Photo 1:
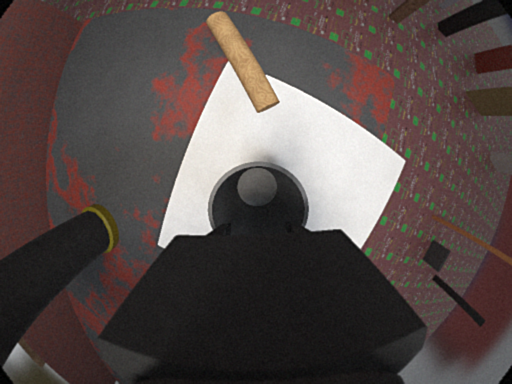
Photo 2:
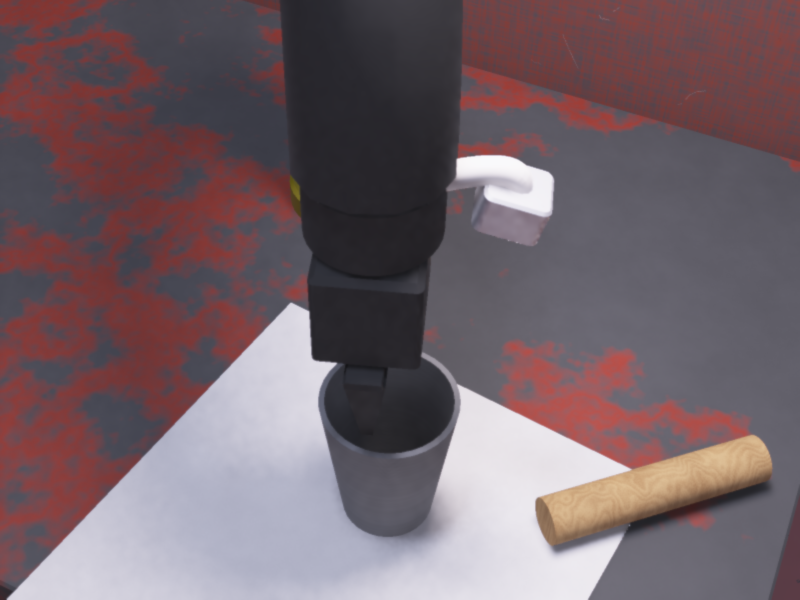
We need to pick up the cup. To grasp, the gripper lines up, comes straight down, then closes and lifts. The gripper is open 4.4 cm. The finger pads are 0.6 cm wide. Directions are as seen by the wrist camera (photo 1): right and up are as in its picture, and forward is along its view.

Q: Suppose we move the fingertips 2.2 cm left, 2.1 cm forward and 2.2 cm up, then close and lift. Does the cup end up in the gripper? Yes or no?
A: Yes

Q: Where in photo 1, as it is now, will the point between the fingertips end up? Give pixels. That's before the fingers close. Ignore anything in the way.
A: (233, 197)

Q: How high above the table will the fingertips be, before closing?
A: 7.8 cm
